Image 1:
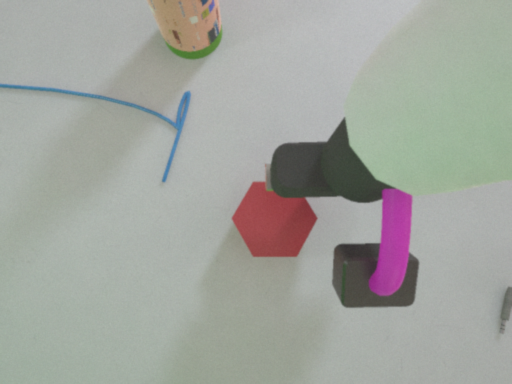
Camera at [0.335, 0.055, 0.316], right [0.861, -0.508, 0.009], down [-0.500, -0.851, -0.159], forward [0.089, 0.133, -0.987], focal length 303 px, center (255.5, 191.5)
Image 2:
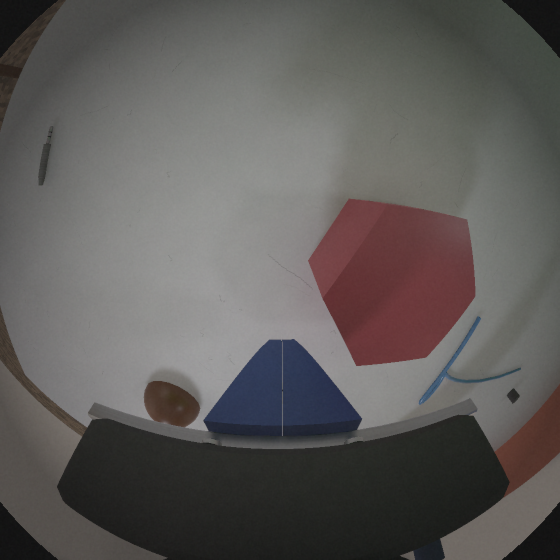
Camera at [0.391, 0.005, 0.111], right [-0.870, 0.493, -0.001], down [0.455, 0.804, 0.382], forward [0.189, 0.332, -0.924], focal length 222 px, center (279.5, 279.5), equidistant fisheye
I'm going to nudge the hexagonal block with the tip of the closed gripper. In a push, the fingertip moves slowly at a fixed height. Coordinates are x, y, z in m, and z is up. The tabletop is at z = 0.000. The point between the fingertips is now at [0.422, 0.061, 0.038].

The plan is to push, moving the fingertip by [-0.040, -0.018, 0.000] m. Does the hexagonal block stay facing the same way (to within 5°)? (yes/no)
no
